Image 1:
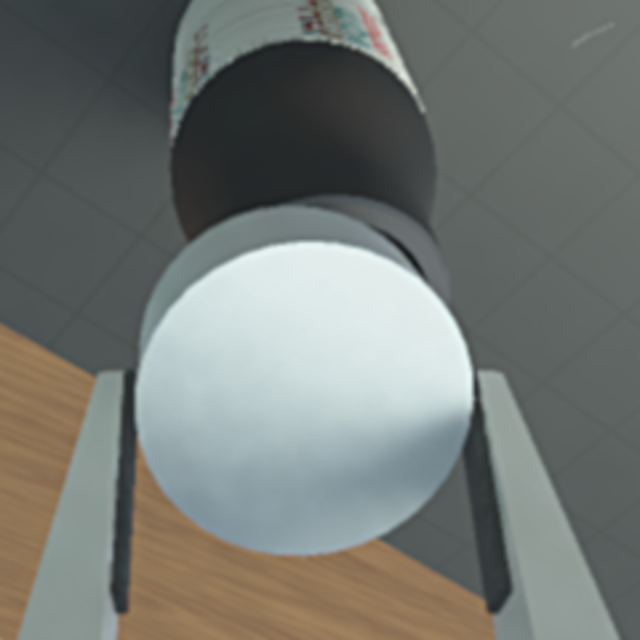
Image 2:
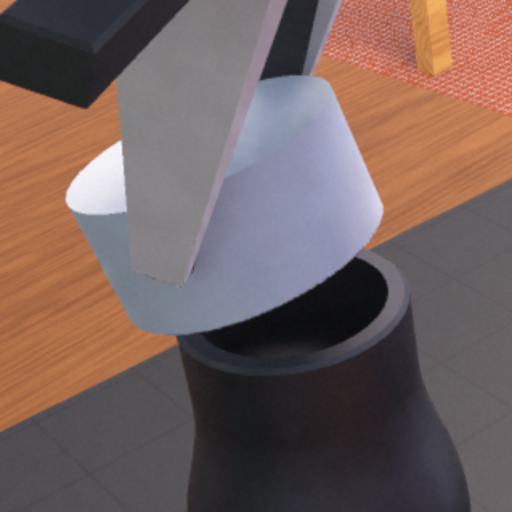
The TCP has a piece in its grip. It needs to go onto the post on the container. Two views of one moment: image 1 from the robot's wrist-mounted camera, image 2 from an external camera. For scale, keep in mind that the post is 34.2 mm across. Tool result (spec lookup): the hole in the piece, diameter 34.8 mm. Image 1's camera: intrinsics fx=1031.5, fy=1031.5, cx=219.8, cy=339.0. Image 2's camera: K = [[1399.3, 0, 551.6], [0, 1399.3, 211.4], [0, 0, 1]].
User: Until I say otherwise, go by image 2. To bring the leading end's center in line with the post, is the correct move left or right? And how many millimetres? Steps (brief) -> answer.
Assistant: Leading end at (256, 257), post at (292, 301)
Gap along the axis ≈ 11.6 mm
Pushed straight on, it lands at (269, 325)
Its miss has a component of 27.0 px left
Scale that way ≈ 7.07 px/mm
Offset = 27.0 / 7.07 = 3.8 mm
Answer: 3.8 mm right

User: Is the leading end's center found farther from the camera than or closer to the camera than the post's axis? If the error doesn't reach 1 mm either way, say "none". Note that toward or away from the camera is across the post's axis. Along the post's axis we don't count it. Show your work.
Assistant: Image 2: leading end at (256, 257), post at (292, 301)
Image 1: leading end at (287, 350), post at (327, 309)
Let g be the gap along the axis, d the offset away from image 2's camera, and s the offset to the right in image 2
s ≈ -3.8 mm
In image 2 it looks 6.9 mm out along the axis: 0.84 g + 0.54 d + 0.01 s = 6.9
In image 1 it looks -5.9 mm across the axis (right is positive): 0.98 d + 0.21 s = -5.9
Solving: g = 11.6 mm, d = -5.2 mm
Answer: Closer

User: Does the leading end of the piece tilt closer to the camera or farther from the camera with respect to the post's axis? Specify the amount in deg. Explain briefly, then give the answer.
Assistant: If it were straight, the piece would be seen about 59° from end-on
It's seen about 68° from end-on
Its back end leans 68 - 59 = 9° farther from the camera, so its leading end points closer to the camera
Answer: 9° closer

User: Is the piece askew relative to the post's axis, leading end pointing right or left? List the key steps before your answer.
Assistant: Leading end at (256, 257)
10 mm back along its center line: (226, 195)
If it were straight, that would be at (244, 194)
The difference has a component of 18.1 px left
At about 7.58 px/mm, that's 18.1 / 7.58 = 2.4 mm
Its back end leans asin(2.4 / 10) = 14° that way, so its leading end points right
Answer: Right

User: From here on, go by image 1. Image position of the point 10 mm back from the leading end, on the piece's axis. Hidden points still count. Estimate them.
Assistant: (296, 379)

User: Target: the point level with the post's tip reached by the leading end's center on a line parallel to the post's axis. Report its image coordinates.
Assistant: (281, 301)
